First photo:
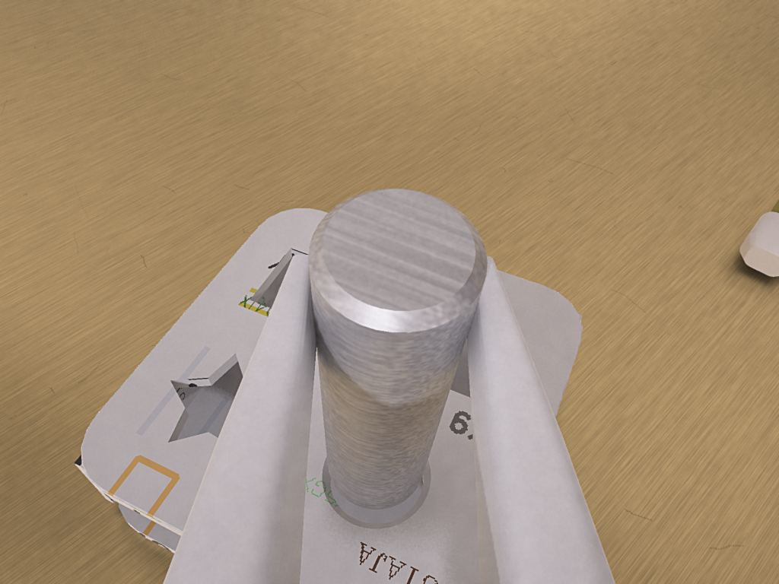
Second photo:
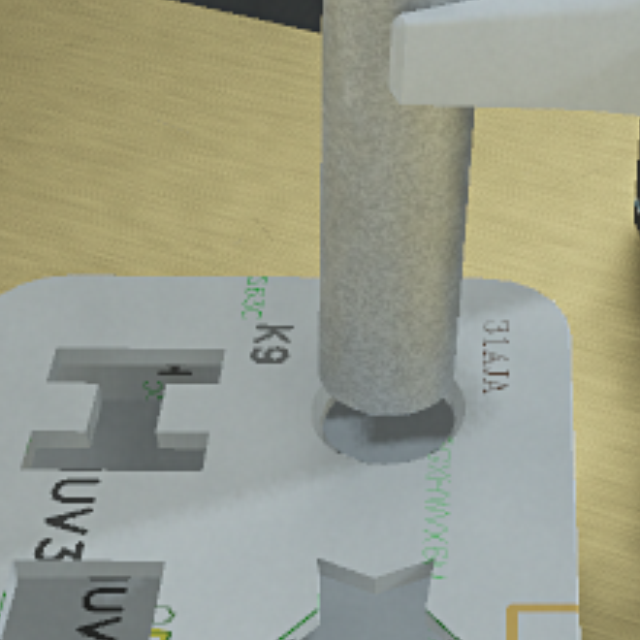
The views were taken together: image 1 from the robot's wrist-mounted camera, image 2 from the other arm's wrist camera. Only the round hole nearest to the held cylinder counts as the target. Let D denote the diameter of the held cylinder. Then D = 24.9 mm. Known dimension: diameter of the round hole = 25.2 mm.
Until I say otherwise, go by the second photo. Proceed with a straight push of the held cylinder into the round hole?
Not yet. Tilt the held cylinder's upper end 5° to the left and 5° nearer to the camera, pivoting on its tip. Then slide it straight in.
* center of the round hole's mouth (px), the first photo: [376, 473]
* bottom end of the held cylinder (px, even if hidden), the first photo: [376, 462]
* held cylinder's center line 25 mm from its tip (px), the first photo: [380, 426]
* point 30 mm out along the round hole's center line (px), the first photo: [375, 420]
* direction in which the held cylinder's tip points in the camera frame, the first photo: [-0.05, 0.55, 0.83]
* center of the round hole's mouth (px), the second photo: [388, 409]
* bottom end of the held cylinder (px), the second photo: [386, 380]
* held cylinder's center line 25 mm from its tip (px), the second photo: [391, 268]
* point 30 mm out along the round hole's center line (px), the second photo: [379, 286]
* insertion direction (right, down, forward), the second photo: [-0.01, 0.70, 0.71]
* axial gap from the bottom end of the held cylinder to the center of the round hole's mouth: 7.4 mm
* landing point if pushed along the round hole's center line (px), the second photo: [388, 409]
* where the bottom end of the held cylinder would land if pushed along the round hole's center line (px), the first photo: [376, 474]
